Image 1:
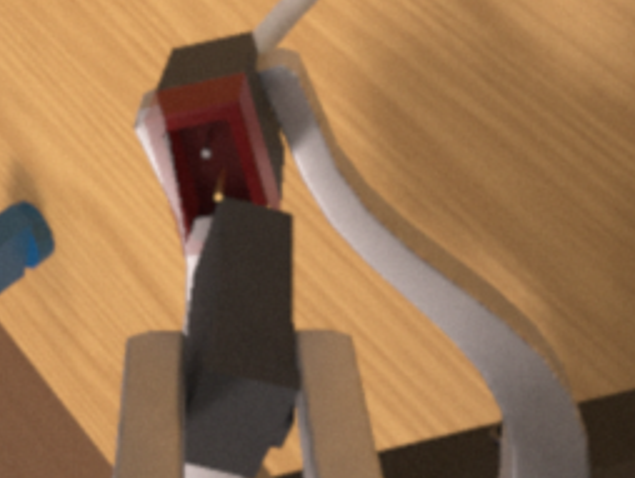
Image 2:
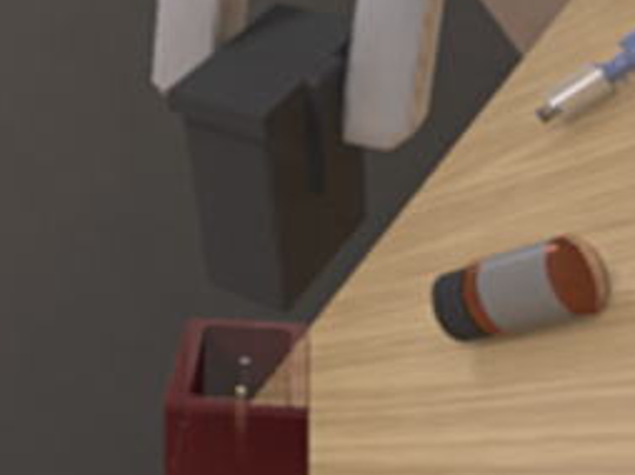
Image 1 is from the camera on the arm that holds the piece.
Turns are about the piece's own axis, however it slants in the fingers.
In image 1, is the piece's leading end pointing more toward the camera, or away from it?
away

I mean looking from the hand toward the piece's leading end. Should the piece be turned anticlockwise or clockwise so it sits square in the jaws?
anticlockwise
